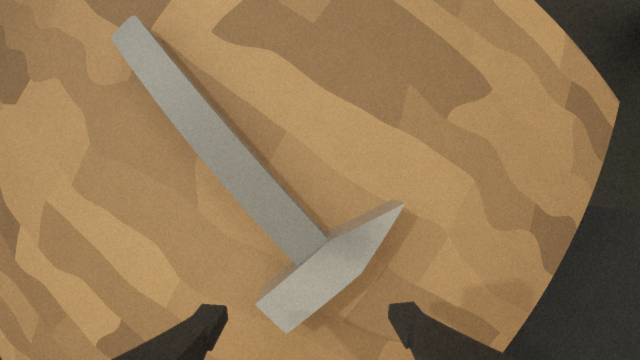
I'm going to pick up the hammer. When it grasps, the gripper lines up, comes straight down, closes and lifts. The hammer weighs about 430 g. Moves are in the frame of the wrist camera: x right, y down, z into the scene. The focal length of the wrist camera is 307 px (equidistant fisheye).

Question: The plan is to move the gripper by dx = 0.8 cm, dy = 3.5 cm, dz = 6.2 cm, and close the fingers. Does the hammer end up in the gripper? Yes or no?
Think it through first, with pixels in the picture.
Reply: Open fingertips: (273, 324) and (376, 321)
Their height above the table: 1.2 cm
Way in: clear.
The fingers overlap it by 1.3 cm from their tips.
They only catch its edge, so the first finger pushes it aside.
Answer: No

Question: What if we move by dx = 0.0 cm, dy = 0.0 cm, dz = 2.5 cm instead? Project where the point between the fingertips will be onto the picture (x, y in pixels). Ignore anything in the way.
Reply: (309, 292)

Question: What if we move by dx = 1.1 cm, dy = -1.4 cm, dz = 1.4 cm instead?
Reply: (334, 271)

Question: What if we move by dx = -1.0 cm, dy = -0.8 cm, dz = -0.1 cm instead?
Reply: (280, 298)

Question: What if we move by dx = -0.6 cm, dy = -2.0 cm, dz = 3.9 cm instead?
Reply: (297, 243)

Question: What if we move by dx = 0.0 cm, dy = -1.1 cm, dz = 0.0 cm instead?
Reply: (307, 289)

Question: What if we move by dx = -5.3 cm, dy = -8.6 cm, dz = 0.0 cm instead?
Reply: (176, 96)

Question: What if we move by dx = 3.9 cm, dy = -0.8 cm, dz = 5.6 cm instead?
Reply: (380, 258)

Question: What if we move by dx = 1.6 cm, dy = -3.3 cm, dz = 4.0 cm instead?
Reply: (342, 219)
